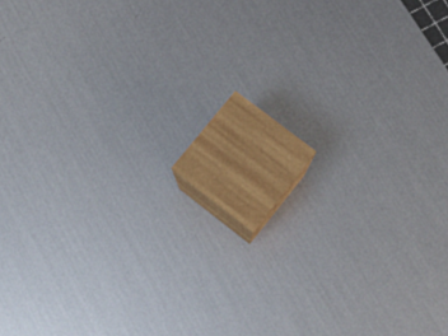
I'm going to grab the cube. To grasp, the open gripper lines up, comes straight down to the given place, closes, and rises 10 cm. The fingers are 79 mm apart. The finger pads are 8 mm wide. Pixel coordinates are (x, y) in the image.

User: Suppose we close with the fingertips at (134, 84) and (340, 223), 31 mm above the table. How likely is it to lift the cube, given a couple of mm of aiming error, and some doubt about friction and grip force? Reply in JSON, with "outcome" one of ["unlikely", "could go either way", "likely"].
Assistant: {"outcome": "could go either way"}
